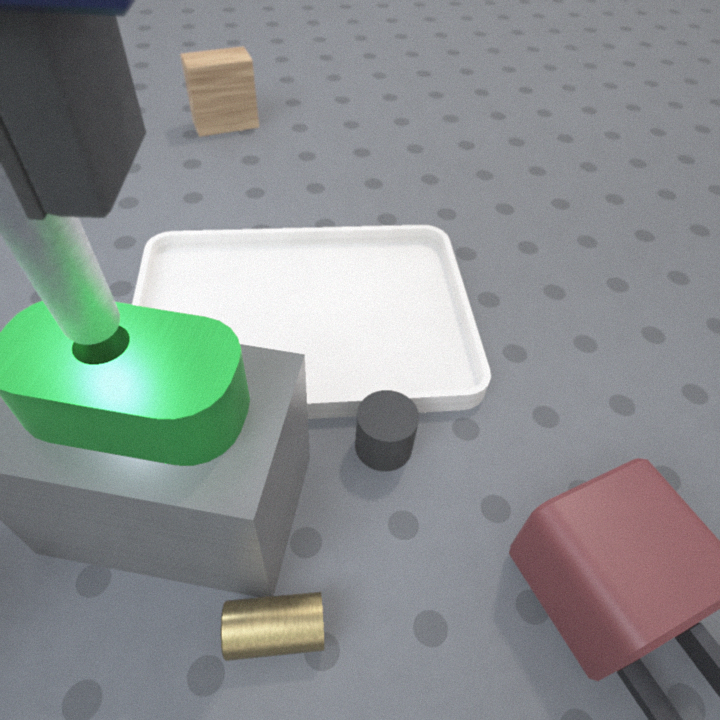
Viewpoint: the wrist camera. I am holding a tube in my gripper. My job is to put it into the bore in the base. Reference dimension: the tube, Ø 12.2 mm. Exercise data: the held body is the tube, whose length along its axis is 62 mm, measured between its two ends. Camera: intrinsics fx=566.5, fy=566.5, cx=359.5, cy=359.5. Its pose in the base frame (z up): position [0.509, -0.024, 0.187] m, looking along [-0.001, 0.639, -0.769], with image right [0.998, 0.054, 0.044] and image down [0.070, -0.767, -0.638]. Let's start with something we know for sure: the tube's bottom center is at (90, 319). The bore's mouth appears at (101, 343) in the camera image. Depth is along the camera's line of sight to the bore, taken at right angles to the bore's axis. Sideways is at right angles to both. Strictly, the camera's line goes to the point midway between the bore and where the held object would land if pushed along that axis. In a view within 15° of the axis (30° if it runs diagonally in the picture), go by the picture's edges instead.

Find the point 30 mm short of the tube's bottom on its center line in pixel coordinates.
(44, 233)

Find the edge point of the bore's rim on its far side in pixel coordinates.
(92, 325)

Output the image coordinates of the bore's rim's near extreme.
(109, 362)

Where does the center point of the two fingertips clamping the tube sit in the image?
(11, 172)

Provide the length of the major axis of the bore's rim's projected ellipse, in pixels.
60 px

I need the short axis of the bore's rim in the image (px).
39 px

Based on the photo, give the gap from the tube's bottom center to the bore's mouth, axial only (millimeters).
7.9 mm

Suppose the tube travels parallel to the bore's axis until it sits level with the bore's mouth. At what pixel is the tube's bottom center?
(101, 343)

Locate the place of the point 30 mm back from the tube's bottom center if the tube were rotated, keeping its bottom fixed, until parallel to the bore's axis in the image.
(36, 204)

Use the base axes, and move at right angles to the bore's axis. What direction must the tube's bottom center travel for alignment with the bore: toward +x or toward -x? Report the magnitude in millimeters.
-x, 0.1 mm

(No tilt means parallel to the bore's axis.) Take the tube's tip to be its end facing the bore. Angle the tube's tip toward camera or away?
toward

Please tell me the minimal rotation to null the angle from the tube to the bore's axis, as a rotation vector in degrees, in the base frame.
[-13, -7, 0]

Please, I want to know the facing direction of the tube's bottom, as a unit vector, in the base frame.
[-0.12, 0.22, -0.97]

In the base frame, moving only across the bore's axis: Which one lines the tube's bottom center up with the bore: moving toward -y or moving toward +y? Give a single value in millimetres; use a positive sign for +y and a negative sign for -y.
0.0

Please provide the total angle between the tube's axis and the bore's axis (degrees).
14.8°
